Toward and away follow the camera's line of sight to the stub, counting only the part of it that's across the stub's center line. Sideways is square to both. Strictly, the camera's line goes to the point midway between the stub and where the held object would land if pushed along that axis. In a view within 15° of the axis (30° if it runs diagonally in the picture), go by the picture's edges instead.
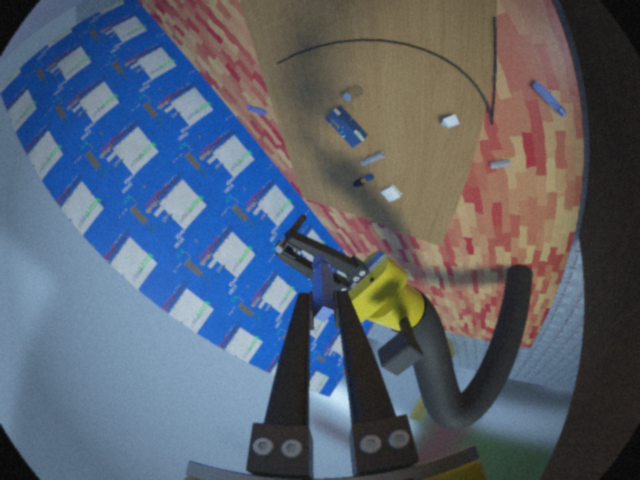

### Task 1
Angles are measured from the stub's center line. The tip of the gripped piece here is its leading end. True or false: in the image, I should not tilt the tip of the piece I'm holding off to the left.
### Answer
True
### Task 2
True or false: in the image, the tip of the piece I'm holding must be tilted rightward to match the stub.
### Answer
True
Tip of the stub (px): [278, 249]
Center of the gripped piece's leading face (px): [321, 260]
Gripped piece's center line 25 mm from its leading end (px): [322, 280]
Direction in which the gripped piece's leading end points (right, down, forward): [-0.02, -0.40, 0.91]
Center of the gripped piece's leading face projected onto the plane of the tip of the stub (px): [322, 257]
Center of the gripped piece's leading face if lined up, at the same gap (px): [276, 252]
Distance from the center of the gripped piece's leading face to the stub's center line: 32.6 mm
